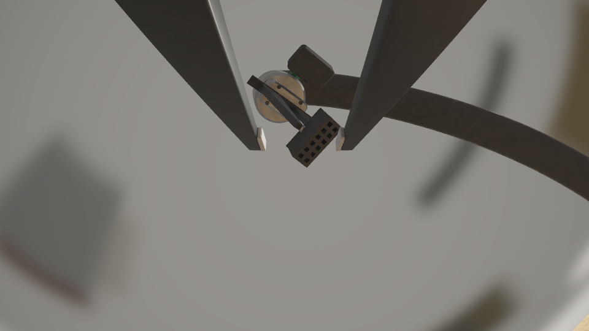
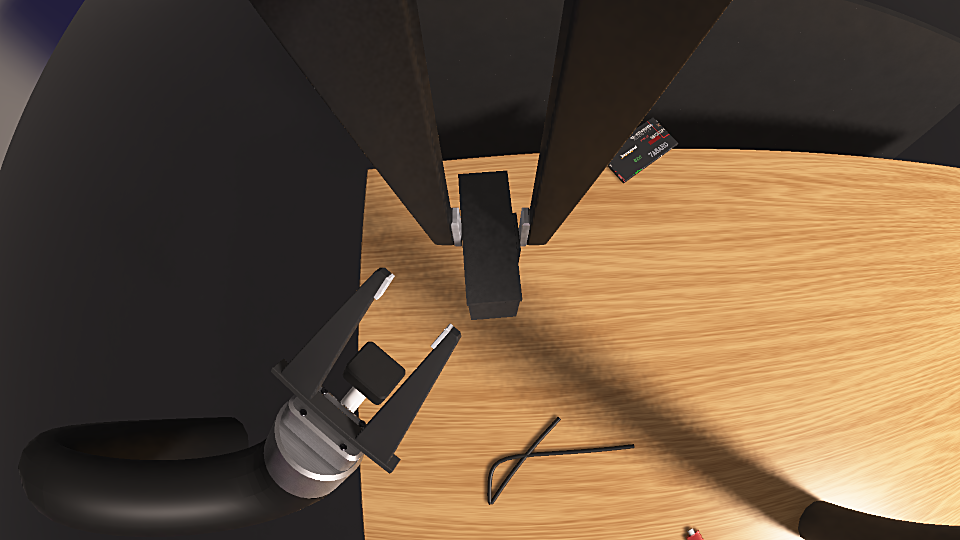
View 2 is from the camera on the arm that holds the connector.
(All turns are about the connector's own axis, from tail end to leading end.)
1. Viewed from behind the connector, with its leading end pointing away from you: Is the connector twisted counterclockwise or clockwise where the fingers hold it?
counterclockwise
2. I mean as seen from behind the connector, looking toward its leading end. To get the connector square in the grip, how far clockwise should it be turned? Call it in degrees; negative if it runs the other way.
5
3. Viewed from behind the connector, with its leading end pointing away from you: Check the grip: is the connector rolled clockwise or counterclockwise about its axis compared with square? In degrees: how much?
5 degrees counterclockwise
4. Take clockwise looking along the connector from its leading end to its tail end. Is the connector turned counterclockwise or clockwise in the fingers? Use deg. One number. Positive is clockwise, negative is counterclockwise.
5
